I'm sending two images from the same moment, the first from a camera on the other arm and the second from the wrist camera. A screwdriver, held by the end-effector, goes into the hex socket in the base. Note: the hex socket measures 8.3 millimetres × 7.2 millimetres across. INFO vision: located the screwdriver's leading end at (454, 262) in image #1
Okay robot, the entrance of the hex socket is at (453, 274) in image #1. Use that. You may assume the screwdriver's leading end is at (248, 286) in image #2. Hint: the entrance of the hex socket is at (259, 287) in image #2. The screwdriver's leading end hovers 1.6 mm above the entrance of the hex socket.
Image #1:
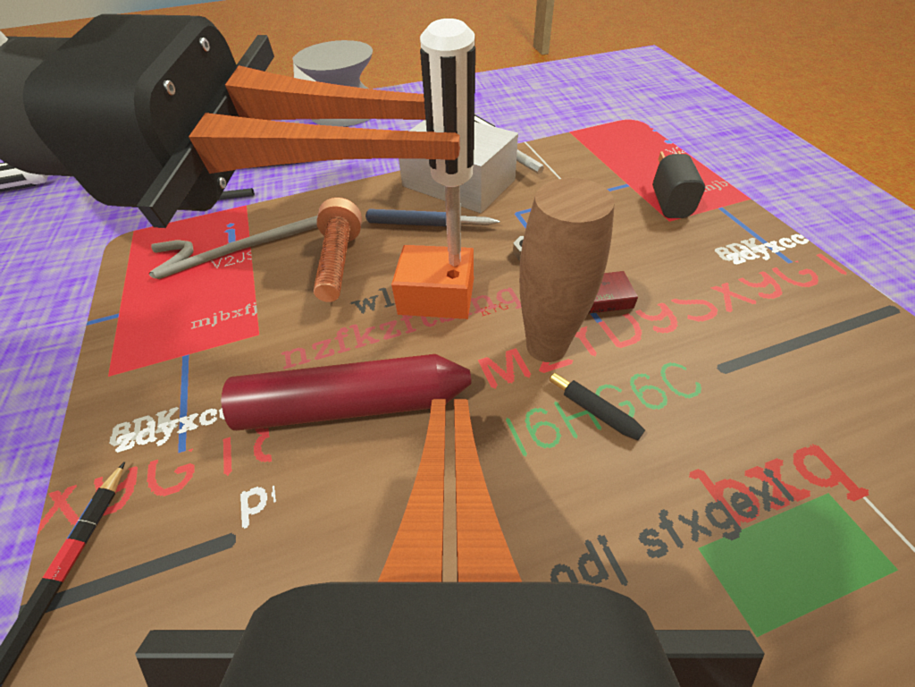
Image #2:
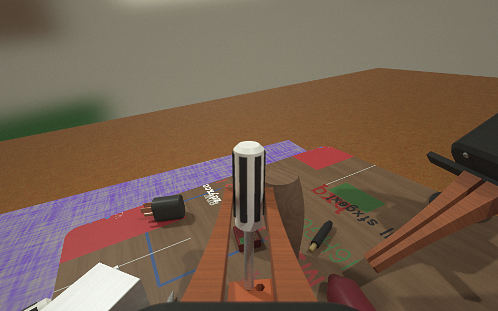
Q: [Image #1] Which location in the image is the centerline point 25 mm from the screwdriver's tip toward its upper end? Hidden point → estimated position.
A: (453, 230)
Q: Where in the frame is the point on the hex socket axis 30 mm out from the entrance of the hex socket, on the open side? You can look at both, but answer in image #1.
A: (450, 231)
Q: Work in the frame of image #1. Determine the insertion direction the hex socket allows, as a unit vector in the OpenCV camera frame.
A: [0.05, 0.62, 0.78]
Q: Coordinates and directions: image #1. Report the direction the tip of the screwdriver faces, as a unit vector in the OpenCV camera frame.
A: [0.03, 0.53, 0.85]
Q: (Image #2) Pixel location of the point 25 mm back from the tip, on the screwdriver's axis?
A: (248, 262)
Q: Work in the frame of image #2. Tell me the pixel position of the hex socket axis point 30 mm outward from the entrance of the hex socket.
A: (255, 259)
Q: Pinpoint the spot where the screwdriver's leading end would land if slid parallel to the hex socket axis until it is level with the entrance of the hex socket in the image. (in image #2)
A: (249, 288)
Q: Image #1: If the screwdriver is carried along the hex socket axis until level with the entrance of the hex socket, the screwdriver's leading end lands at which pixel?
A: (454, 264)
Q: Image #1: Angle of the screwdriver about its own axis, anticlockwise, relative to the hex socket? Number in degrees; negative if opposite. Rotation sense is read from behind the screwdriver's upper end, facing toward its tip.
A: 0
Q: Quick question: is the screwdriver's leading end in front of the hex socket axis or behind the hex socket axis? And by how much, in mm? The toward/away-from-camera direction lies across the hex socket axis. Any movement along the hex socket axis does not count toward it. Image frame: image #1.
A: 8.7 mm behind
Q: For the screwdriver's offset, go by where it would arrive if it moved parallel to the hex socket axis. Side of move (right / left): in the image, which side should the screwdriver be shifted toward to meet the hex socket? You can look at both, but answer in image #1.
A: Left
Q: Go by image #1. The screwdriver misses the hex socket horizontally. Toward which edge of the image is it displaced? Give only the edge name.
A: right
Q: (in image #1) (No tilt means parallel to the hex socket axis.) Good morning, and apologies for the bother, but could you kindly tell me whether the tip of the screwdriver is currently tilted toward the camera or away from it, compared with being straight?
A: Away
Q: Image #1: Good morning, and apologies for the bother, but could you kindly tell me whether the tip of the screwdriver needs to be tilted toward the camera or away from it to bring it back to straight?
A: Toward
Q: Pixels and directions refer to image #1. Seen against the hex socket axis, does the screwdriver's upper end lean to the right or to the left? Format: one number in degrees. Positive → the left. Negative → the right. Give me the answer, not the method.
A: -1
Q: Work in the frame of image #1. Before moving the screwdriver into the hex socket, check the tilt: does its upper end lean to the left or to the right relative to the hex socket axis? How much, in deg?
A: 1° right
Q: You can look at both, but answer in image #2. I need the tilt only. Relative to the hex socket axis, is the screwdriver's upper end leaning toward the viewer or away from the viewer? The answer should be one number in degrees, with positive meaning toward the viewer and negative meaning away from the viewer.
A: -1
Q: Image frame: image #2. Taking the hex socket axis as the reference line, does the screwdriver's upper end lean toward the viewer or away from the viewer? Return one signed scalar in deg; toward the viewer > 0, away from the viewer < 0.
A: -1
